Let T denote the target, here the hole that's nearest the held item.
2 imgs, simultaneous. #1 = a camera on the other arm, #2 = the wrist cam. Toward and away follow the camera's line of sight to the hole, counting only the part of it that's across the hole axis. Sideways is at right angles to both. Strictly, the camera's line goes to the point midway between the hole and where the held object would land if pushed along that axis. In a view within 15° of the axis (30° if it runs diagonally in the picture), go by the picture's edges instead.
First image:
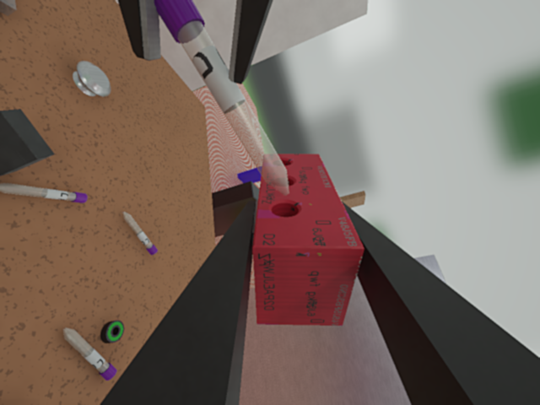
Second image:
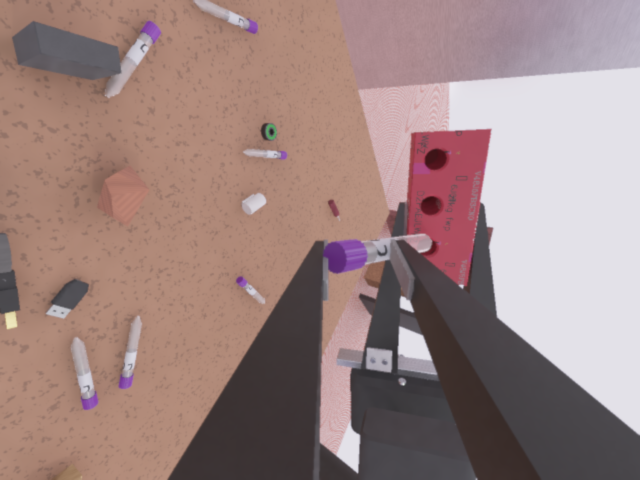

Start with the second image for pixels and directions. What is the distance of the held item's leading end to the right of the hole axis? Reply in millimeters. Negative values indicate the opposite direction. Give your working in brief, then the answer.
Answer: Tip at (429, 241), hole at (426, 247)
Gap along the axis ≈ 3.4 mm
Pushed straight in, it lands at (429, 239)
Its miss has a component of 4.4 px to the right
Scale that way ≈ 1.81 px/mm
Offset = 4.4 / 1.81 = 2.4 mm
Answer: 2.4
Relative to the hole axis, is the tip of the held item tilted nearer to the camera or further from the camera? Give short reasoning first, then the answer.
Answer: Tip at (429, 241)
50 mm back along its center line: (380, 249)
If it were straight, that would be at (442, 284)
The difference has a component of 38.0 px nearer to the camera
At about 2.13 px/mm, that's 38.0 / 2.13 = 17.8 mm
Its back end leans asin(17.8 / 50) = 21° that way, so its tip points further from the camera
Answer: Further
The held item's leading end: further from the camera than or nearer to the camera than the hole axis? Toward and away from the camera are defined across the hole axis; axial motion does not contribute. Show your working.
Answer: The second image: tip at (429, 241), hole at (426, 247)
The first image: tip at (286, 194), hole at (285, 207)
Let g be the gap along the axis, d the offset away from the second image's camera, and s the offset to the right in the second image
s ≈ 2.4 mm
In the second image it looks -3.2 mm out along the axis: 0.38 g + 0.92 d - 0.02 s = -3.2
In the first image it looks 5.8 mm out along the axis: 0.84 g - 0.5 d + 0.2 s = 5.8
Solving: g = 3.4 mm, d = -4.8 mm
Answer: Nearer
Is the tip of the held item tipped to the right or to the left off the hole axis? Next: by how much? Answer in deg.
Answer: Right, 25 deg
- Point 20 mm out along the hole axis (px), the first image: (286, 161)
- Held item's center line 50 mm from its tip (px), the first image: (219, 80)
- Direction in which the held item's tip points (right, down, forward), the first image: [0.51, 0.82, 0.25]
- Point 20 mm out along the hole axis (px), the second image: (430, 262)
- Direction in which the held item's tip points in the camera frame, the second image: [0.72, -0.07, 0.69]
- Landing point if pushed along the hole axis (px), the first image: (286, 200)
